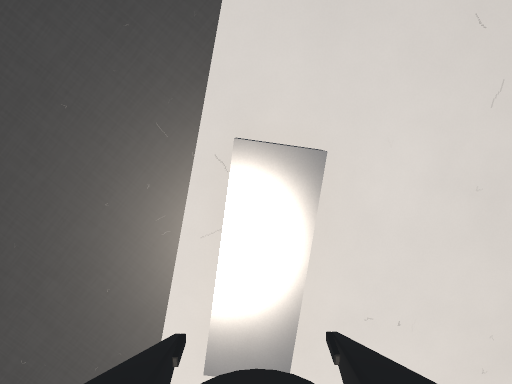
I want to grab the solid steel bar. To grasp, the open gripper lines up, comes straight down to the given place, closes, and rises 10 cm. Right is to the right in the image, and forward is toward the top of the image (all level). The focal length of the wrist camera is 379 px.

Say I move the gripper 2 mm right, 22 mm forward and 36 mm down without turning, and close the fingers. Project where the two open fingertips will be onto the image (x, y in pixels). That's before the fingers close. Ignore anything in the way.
(201, 262) and (318, 261)

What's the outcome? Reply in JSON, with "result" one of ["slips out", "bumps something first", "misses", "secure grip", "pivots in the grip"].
{"result": "secure grip"}
